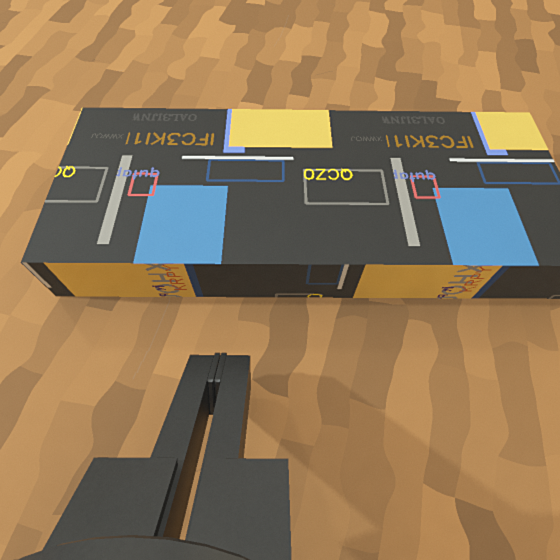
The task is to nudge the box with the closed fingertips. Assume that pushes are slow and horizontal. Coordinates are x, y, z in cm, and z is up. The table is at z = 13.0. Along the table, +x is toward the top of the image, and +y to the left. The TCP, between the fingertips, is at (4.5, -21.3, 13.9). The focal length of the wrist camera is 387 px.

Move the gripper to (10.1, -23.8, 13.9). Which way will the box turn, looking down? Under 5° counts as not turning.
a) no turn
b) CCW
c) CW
a
